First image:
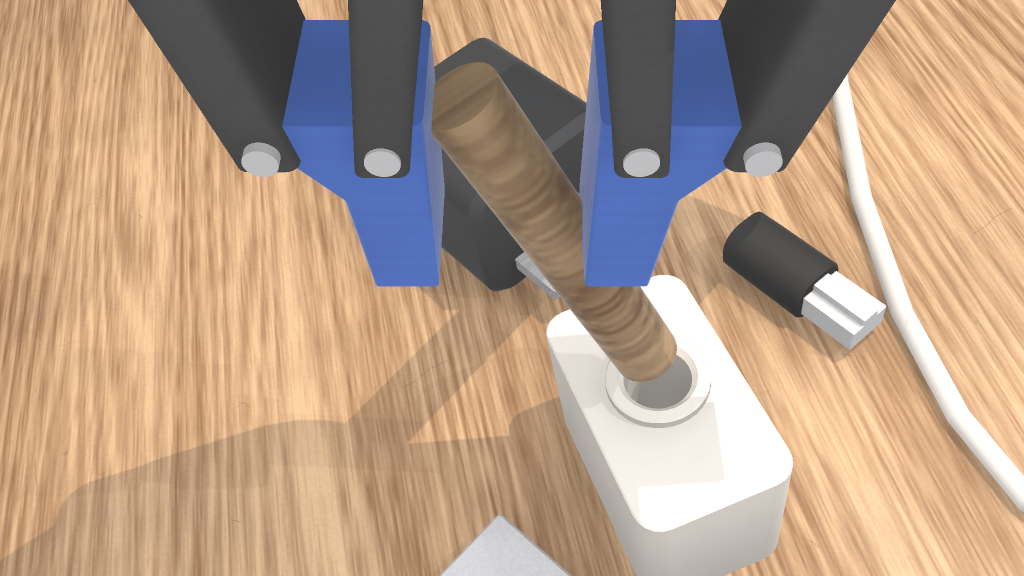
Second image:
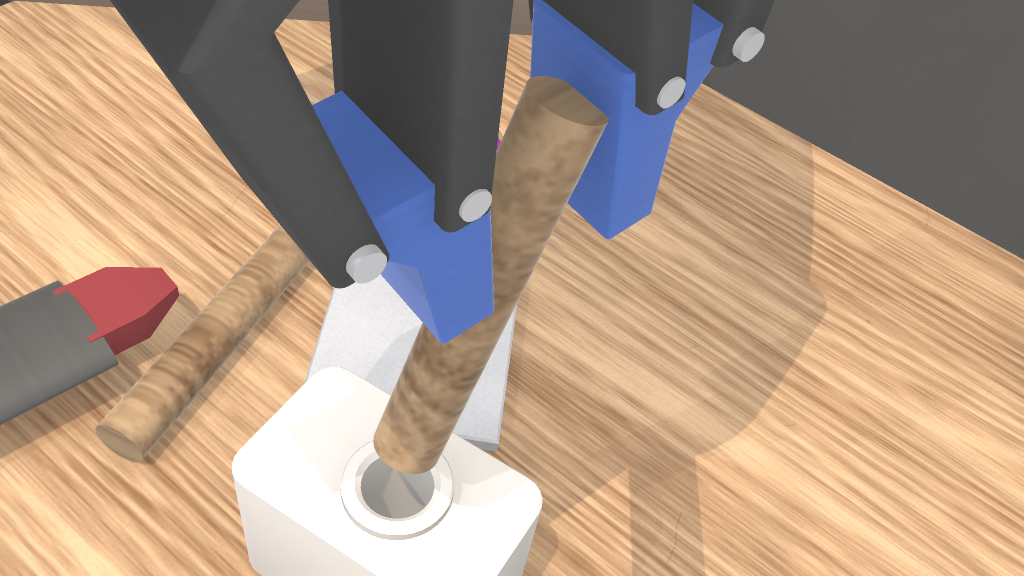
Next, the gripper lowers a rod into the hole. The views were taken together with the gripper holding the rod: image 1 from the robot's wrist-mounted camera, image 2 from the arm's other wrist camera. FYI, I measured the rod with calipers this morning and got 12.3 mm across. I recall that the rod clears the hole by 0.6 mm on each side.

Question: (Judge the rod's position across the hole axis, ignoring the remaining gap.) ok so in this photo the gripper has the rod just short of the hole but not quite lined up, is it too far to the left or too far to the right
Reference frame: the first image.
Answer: too far to the left
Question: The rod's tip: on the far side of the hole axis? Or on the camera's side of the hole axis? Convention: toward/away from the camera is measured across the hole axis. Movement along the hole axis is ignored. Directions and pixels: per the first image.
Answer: Camera's side
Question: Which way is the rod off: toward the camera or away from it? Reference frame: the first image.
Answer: Toward the camera, 0.7 mm.
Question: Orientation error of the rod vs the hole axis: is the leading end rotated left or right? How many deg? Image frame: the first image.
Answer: Right, 19°
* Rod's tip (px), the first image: (645, 353)
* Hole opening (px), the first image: (657, 375)
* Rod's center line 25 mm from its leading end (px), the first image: (594, 282)
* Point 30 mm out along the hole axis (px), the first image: (652, 286)
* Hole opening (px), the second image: (397, 482)
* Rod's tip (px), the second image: (406, 446)
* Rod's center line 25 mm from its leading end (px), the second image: (453, 346)
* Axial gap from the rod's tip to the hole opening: 9.7 mm
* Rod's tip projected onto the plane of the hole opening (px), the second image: (404, 474)
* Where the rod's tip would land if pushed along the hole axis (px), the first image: (647, 379)
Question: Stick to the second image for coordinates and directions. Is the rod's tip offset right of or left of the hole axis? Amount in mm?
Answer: Right, 1.2 mm
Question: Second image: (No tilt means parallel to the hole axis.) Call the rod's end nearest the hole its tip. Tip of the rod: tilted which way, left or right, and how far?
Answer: 15° to the left
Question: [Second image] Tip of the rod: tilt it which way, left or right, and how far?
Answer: 15° to the right
